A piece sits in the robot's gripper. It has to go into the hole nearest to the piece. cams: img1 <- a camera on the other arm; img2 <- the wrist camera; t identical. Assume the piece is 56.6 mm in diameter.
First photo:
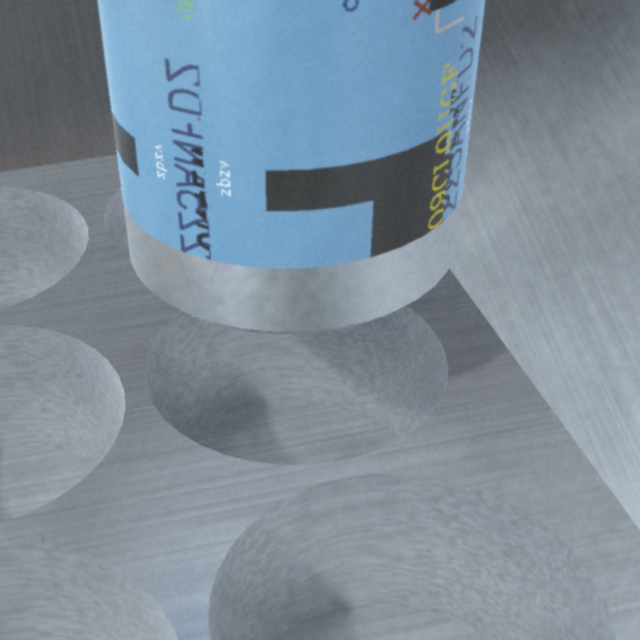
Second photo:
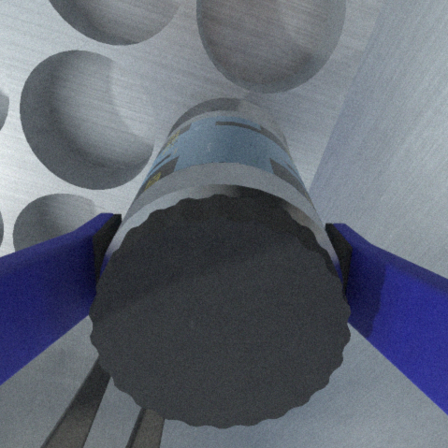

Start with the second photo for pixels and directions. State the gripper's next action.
It's lined up and straight, so guide it straight in.
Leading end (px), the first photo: (290, 245)
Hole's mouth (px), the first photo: (293, 360)
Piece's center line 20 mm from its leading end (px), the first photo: (289, 139)
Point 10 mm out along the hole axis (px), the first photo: (293, 318)
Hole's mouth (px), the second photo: (226, 165)
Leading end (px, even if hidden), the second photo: (224, 183)
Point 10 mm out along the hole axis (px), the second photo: (226, 172)
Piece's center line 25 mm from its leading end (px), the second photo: (224, 205)
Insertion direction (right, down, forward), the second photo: [-0.01, -0.50, 0.86]
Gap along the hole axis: 25.7 mm
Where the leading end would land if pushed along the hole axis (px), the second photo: (225, 165)
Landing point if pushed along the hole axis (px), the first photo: (291, 361)
